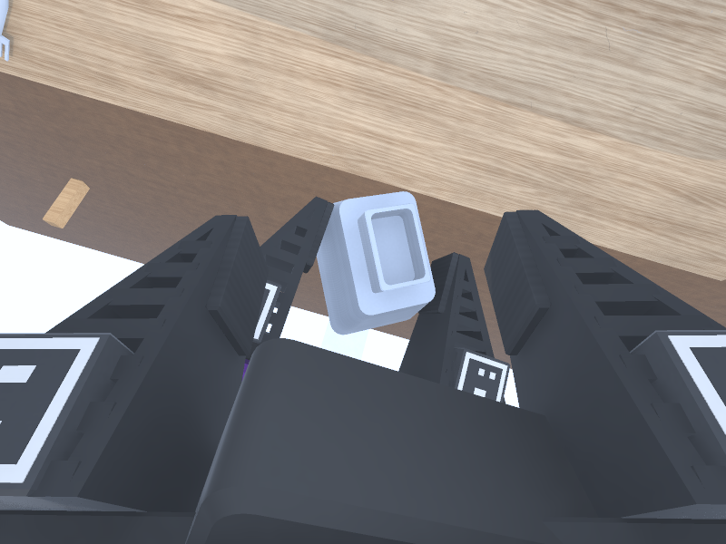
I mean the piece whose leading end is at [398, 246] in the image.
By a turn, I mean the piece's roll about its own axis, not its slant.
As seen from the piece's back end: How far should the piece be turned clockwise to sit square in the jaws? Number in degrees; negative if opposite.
-31
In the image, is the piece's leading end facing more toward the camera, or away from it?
toward
